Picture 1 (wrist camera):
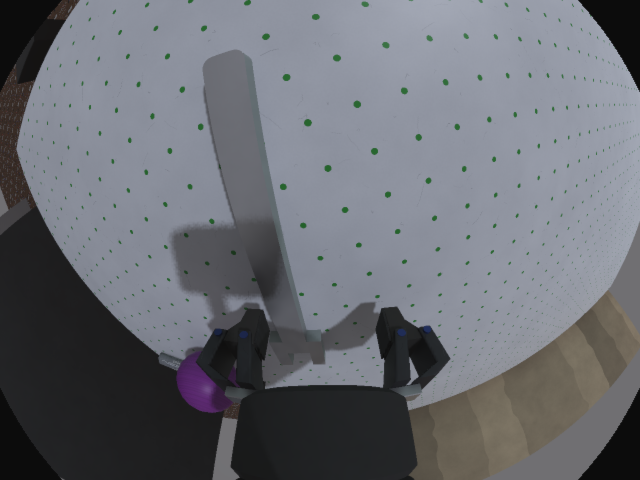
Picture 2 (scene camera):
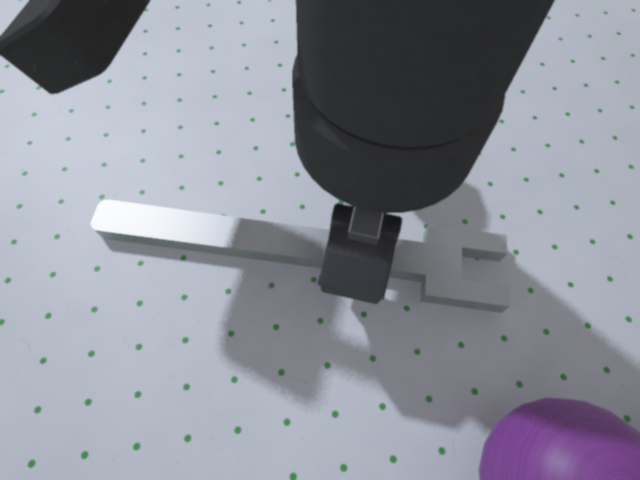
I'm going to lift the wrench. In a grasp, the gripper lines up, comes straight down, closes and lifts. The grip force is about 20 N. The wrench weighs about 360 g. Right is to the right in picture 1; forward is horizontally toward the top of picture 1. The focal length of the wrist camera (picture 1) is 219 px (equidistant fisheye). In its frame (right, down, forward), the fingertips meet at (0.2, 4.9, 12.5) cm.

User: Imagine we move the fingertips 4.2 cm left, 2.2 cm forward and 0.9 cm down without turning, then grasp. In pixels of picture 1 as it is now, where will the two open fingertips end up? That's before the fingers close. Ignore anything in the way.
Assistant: (200, 282) and (308, 285)

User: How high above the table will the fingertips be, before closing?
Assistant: 0.8 cm

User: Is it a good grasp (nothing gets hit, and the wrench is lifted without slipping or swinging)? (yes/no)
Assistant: yes
